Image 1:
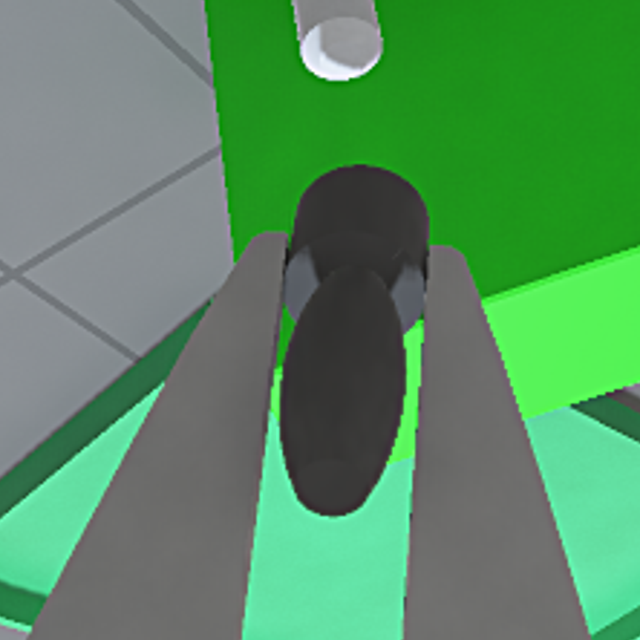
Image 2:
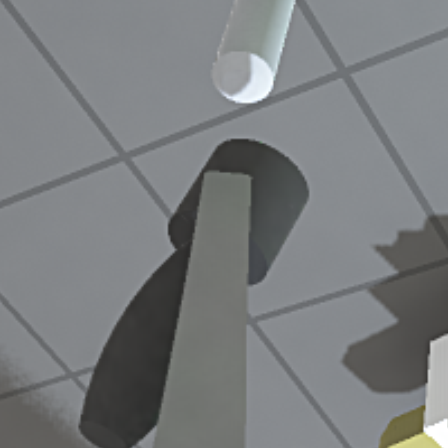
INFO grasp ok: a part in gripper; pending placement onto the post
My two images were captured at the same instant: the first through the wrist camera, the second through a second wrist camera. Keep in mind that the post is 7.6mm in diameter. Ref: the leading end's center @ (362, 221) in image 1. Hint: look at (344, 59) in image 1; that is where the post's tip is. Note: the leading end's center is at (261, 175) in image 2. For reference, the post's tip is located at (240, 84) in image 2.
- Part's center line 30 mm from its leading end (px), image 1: (337, 433)
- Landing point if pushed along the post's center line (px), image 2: (282, 94)
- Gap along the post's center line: 15.8 mm

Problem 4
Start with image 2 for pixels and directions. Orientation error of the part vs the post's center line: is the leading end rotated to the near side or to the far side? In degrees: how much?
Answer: Near side, 14°

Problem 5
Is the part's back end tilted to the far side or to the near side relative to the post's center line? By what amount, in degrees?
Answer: Far side, 14°
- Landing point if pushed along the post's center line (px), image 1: (340, 101)
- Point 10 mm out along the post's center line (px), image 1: (358, 133)
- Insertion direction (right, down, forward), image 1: [-0.18, -0.74, 0.65]

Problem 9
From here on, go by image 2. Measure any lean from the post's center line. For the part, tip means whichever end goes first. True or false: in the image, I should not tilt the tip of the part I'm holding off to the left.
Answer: False

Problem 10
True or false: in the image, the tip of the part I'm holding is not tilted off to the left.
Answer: True
